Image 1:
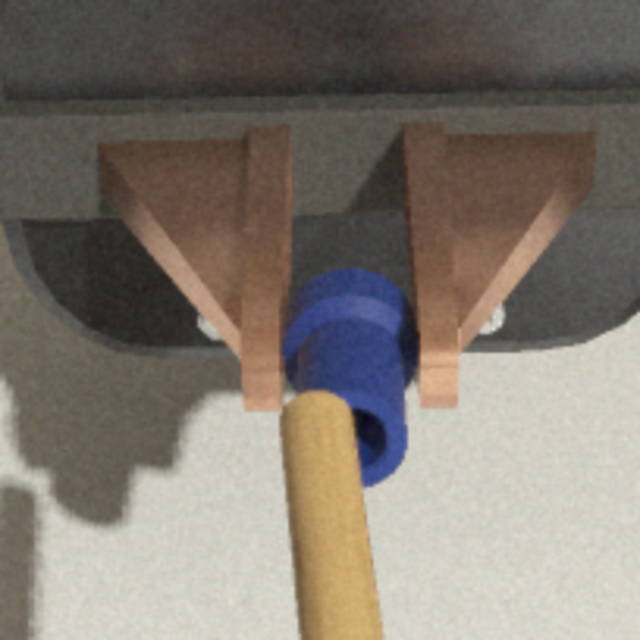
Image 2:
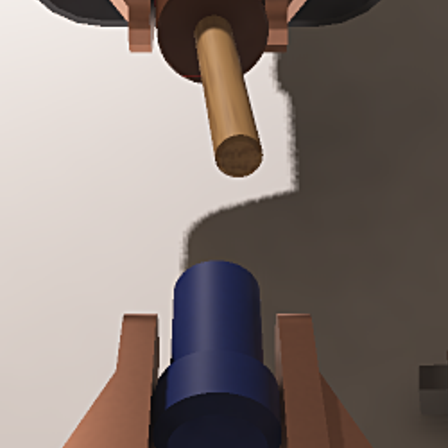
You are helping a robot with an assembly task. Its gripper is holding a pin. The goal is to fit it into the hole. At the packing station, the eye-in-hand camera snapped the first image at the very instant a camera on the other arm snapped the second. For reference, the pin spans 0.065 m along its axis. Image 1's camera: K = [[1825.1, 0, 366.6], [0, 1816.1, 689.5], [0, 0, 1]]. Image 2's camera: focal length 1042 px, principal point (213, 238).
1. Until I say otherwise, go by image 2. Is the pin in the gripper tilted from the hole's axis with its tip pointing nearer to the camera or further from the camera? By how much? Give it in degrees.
6.0° nearer
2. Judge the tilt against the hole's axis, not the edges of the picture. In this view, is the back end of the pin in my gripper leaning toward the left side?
Yes
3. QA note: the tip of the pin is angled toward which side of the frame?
Right
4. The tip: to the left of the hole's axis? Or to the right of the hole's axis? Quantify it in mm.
3 mm right
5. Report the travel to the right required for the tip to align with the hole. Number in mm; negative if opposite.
-3
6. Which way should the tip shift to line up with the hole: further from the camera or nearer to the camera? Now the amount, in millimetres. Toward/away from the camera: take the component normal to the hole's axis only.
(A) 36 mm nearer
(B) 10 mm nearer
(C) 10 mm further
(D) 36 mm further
C
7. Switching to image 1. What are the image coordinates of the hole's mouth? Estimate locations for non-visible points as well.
(351, 441)
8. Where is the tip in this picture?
(315, 417)
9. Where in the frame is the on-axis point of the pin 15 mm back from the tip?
(328, 531)
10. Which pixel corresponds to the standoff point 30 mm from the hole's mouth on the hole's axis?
(353, 633)
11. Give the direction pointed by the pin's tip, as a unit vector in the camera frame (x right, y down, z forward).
[-0.09, -0.69, 0.72]
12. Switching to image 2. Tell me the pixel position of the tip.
(239, 158)
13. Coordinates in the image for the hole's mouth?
(216, 293)
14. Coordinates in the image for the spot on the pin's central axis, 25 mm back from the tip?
(222, 78)
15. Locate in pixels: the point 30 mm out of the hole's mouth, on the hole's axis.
(216, 155)
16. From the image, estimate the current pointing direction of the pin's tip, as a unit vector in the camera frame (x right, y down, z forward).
[0.08, 0.53, -0.85]
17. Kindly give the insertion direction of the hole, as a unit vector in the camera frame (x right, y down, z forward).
[0.00, 0.62, -0.79]
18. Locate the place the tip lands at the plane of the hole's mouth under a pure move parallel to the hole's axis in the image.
(241, 225)
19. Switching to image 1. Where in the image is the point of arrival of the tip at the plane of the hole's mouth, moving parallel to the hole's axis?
(316, 340)
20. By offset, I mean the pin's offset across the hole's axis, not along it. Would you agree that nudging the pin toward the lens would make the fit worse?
Yes
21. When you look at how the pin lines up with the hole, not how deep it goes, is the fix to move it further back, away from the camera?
Yes
